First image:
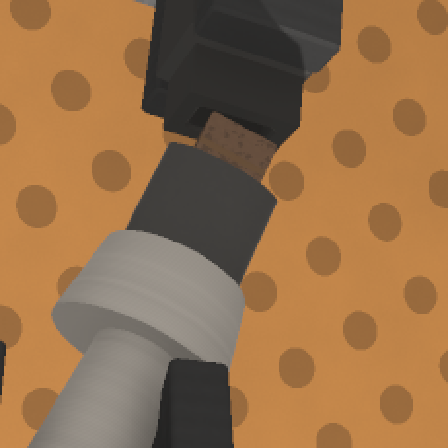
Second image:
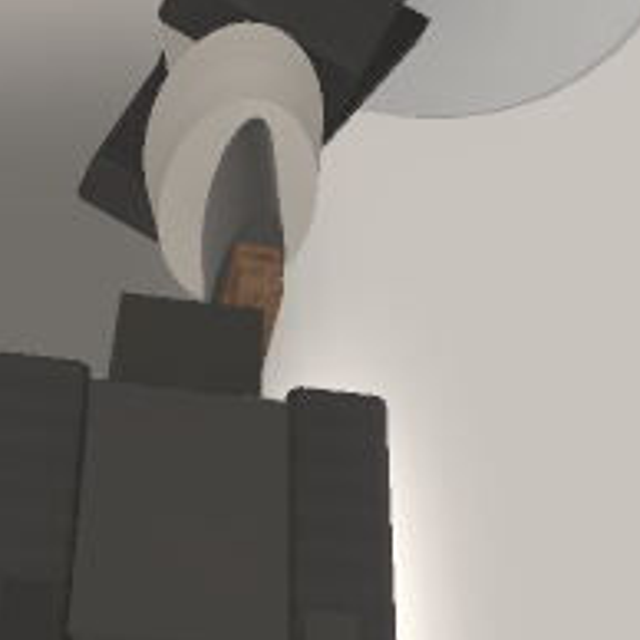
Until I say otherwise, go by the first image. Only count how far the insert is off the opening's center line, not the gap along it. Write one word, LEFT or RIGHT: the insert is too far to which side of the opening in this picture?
RIGHT
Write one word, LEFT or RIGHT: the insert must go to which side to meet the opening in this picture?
LEFT
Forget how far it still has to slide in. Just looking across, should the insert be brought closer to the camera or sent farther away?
farther away
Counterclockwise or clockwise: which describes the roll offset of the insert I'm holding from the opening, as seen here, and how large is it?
Counterclockwise, 4°.
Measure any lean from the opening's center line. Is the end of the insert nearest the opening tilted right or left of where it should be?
right
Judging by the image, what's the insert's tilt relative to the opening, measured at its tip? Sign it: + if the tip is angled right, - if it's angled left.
16°
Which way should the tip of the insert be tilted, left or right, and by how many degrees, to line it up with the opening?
Left, 16 degrees
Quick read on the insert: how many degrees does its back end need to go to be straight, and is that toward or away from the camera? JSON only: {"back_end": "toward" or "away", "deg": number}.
{"back_end": "away", "deg": 6}
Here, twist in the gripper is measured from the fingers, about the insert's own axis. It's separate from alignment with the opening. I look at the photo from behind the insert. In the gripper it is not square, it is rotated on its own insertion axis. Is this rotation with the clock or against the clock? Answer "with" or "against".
with
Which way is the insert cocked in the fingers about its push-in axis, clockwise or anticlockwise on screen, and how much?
clockwise, 9°
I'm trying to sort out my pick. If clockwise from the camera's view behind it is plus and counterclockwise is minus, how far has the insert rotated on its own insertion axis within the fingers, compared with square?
9°
